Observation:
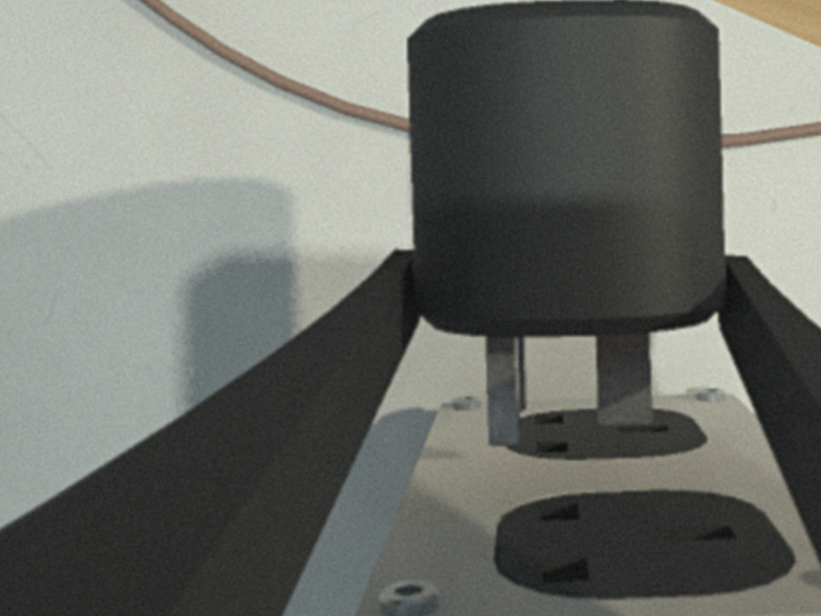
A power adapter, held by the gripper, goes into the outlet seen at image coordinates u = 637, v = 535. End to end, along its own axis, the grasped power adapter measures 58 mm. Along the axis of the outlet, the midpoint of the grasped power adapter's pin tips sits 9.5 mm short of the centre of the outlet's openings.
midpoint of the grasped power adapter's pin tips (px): (573, 422)
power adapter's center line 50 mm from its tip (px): (563, 83)
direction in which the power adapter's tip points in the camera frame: [0.03, 1.00, 0.02]
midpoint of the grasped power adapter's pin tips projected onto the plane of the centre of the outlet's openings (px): (575, 486)
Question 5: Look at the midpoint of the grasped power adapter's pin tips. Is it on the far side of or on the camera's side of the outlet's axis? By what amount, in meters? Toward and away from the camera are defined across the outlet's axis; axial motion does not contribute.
far side, 0.0225 m
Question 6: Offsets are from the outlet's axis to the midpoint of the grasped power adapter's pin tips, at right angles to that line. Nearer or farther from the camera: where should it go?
nearer
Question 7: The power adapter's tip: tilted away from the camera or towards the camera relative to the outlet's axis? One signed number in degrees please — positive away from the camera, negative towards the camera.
0
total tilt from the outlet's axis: 0°
